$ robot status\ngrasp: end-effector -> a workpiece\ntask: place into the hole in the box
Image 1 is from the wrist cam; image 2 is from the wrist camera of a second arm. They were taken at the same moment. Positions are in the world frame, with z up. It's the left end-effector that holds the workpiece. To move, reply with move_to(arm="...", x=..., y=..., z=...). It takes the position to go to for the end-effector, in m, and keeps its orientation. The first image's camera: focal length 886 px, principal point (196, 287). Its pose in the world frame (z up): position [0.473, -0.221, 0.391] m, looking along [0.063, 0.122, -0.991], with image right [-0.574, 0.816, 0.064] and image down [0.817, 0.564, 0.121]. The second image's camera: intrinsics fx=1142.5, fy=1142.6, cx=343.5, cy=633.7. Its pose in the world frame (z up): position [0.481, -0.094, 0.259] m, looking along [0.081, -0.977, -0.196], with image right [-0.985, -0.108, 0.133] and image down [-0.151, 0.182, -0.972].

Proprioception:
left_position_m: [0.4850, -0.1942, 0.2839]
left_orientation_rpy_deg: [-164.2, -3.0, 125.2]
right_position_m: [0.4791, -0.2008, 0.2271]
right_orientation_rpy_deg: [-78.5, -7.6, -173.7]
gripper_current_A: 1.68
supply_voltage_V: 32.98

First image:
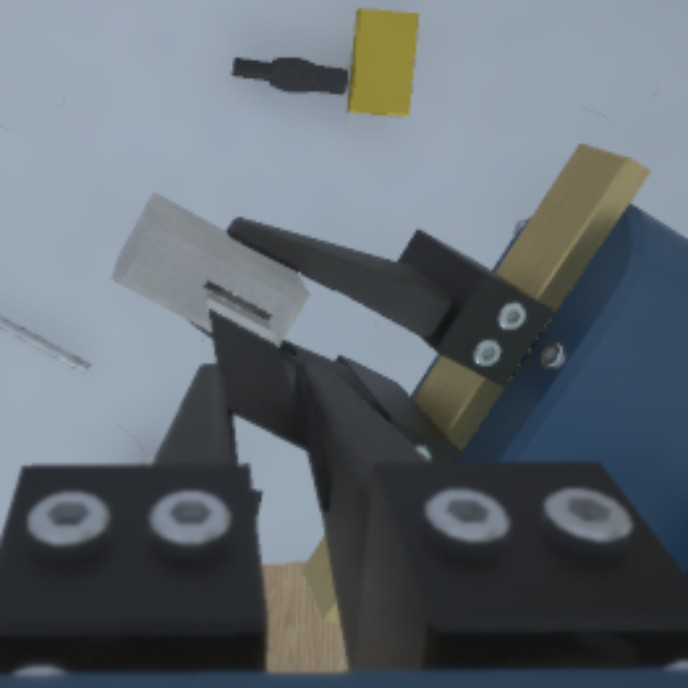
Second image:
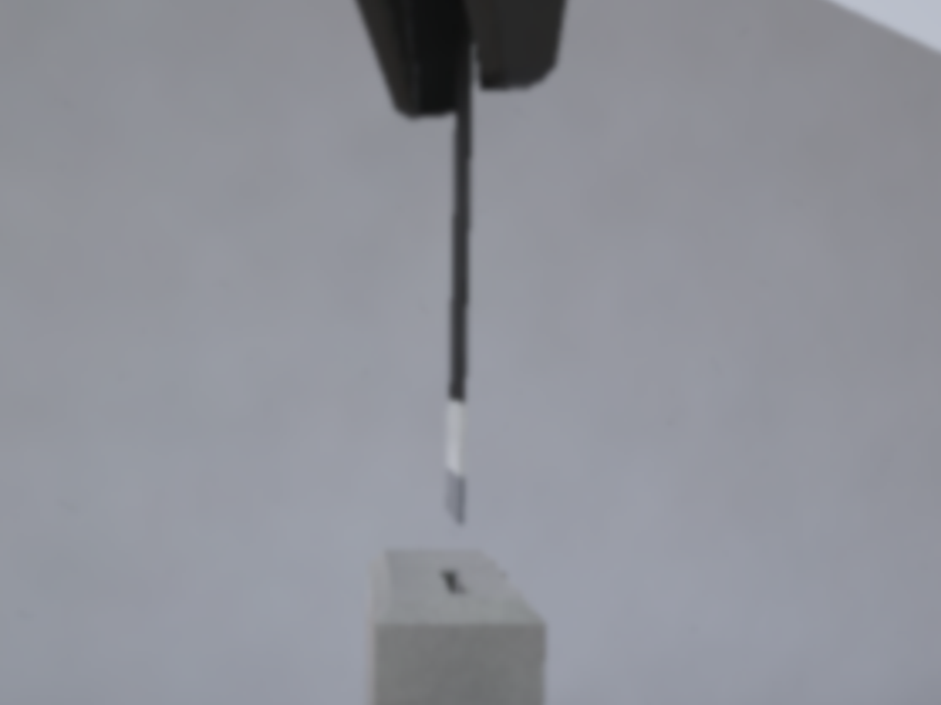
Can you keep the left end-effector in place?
move_to(arm="left", x=0.4850, y=-0.1942, z=0.2839)
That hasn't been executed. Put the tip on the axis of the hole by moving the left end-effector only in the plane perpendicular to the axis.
move_to(arm="left", x=0.4849, y=-0.1939, z=0.2839)
